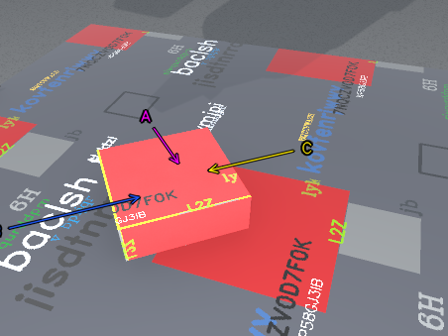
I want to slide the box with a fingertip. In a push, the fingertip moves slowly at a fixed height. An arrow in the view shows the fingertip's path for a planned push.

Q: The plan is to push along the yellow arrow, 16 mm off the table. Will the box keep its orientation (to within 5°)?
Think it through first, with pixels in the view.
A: The push goes from (293, 150) to (209, 170).
In the view, it goes mostly left.
The center of mass is at (170, 188). Projected to the push's height, it's at (169, 179).
The push's line passes through the center of mass.
Pushing left, through the center of mass, slides it with almost no turn.
Answer: Yes
